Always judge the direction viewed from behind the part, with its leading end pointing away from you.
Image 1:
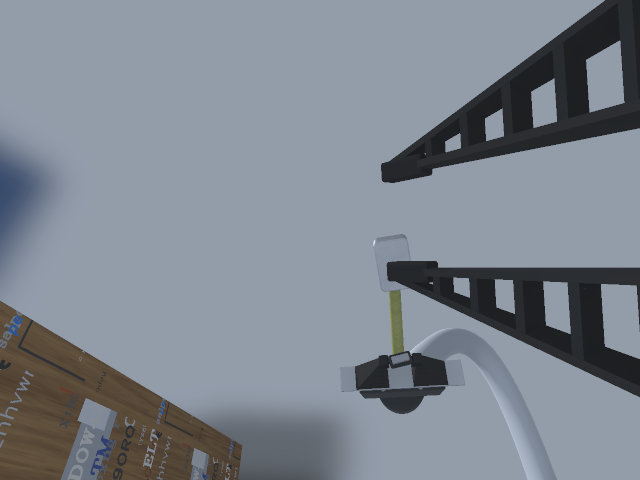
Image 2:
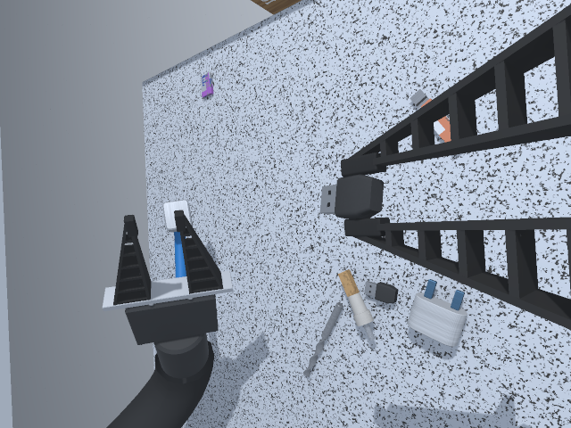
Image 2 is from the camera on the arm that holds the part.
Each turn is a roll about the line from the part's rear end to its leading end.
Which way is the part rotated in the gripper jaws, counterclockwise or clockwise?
clockwise
